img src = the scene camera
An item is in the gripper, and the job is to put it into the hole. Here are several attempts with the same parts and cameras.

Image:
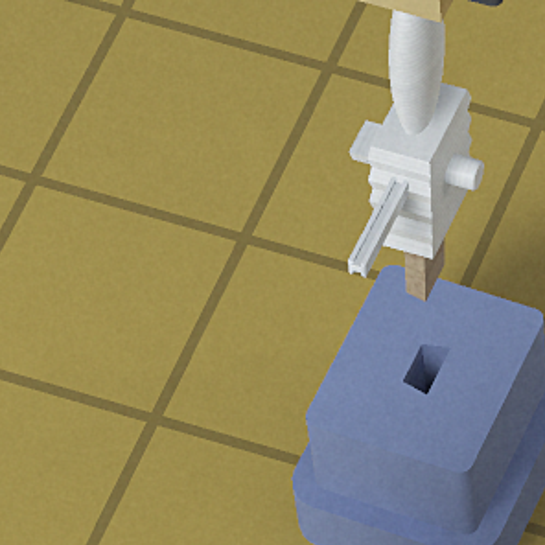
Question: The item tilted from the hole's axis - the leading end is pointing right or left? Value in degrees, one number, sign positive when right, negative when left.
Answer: -3
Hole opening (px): x=425, y=366
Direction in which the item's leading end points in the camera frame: [-0.05, 0.61, 0.79]
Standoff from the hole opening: 10.7 mm

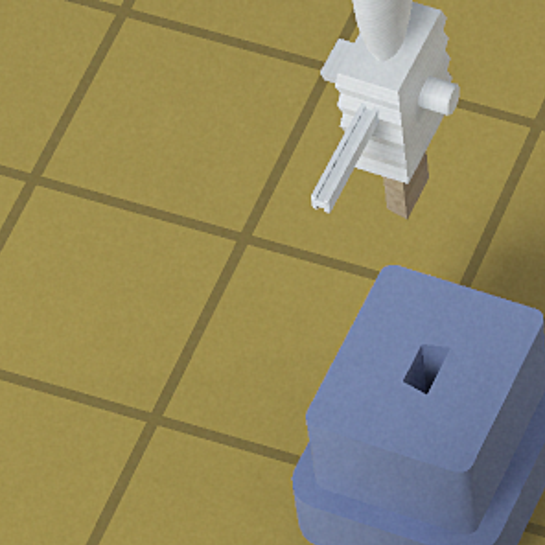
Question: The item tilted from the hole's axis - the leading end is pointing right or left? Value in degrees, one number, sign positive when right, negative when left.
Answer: 0
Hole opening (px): x=425, y=366
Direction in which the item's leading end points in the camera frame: [-0.02, 0.53, 0.84]
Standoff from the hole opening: 23.9 mm

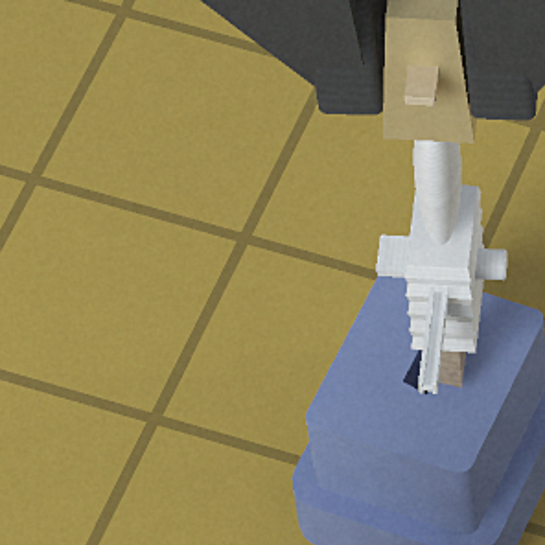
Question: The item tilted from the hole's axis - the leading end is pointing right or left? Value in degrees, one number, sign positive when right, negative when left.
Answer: -1
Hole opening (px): x=425, y=366
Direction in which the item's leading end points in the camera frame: [-0.03, 0.55, 0.83]
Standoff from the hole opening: 1.0 mm

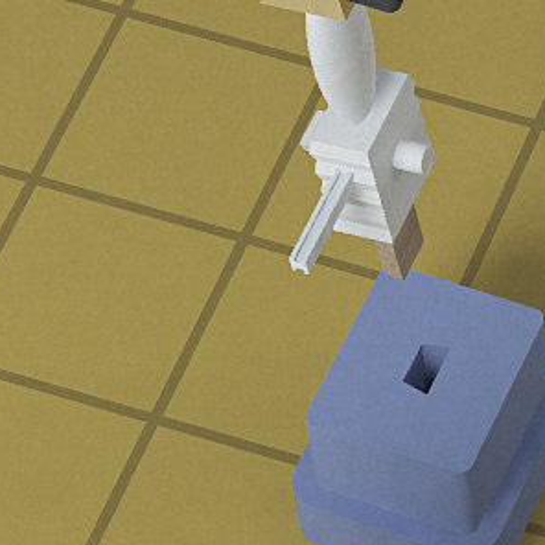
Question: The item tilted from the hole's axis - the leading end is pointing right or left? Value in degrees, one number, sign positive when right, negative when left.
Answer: 6
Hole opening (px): x=425, y=366
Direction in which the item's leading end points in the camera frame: [0.10, 0.56, 0.82]
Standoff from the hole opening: 11.0 mm

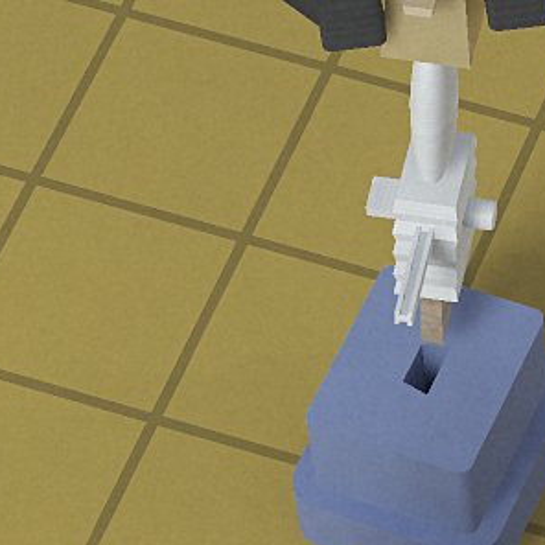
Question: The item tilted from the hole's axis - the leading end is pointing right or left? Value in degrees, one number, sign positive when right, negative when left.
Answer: -4
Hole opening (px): x=425, y=366
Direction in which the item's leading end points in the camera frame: [-0.06, 0.63, 0.78]
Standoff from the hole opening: 2.5 mm
